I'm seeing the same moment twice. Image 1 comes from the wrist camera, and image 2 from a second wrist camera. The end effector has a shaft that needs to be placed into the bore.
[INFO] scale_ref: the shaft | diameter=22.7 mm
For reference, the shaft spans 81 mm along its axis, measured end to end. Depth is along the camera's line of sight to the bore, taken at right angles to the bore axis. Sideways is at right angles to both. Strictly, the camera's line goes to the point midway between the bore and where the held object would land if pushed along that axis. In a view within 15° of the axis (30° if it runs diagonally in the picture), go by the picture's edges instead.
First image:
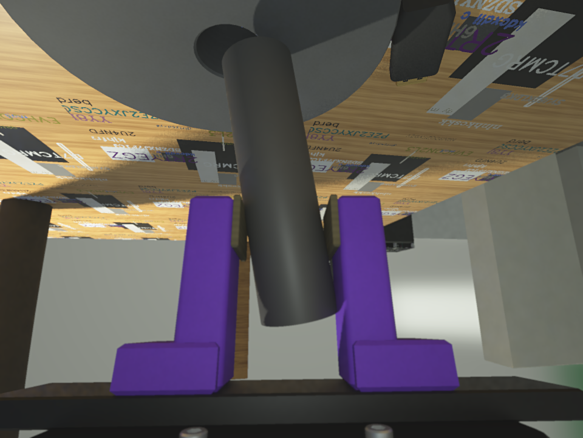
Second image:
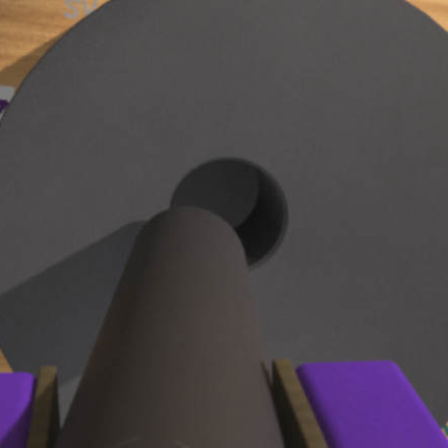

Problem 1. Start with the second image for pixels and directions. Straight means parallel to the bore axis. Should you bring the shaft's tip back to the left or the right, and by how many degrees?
The left, 6.8°
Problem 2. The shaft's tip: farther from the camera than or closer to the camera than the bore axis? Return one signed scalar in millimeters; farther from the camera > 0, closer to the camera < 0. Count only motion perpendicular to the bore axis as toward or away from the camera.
2
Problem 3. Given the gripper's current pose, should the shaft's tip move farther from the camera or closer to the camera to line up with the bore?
closer
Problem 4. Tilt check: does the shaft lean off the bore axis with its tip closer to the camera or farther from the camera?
farther
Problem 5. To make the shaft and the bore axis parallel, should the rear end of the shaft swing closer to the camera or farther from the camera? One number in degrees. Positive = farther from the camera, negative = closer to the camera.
7.9
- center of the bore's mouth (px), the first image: (232, 55)
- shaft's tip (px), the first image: (257, 62)
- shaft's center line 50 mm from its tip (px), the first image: (282, 210)
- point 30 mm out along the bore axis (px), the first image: (229, 132)
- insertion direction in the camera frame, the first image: [-0.01, -0.97, 0.23]
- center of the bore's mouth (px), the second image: (226, 217)
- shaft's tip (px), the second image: (188, 262)
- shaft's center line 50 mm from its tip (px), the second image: (175, 413)
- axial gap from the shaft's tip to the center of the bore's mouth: 8 mm
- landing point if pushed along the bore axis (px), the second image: (182, 246)
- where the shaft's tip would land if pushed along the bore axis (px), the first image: (257, 41)
